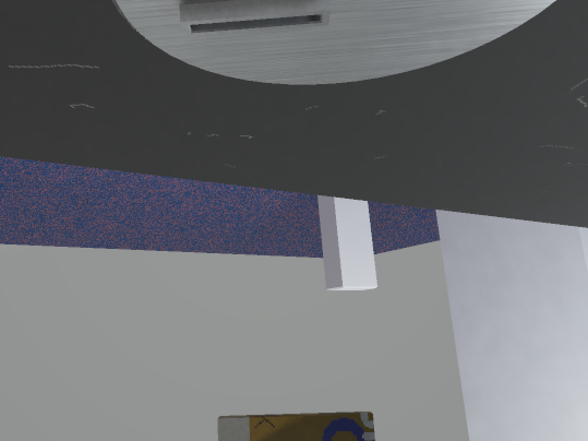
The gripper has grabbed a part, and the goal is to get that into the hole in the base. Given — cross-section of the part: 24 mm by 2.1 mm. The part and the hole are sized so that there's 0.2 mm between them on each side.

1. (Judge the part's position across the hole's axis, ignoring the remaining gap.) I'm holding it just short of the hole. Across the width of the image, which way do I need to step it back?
To the left.

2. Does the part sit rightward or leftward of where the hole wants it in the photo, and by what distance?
Rightward, 1.8 mm

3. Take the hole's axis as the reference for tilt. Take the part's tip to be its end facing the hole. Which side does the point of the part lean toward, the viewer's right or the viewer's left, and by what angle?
The viewer's right, 1.8°

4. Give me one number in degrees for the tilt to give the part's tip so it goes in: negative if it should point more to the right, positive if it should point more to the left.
+1.8°
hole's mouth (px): (255, 23)
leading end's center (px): (294, 414)
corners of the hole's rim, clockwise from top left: (189, 25), (321, 15), (320, 22), (191, 32)
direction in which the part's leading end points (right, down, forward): [-0.03, -0.96, 0.27]
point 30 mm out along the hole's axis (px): (266, 179)
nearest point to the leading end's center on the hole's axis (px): (283, 415)
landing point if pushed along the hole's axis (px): (265, 25)
